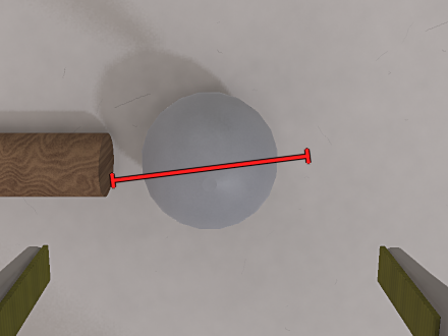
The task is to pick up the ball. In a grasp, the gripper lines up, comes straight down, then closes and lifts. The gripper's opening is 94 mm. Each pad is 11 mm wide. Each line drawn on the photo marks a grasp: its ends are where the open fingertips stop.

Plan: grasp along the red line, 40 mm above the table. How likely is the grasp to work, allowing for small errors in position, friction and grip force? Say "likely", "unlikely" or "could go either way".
likely
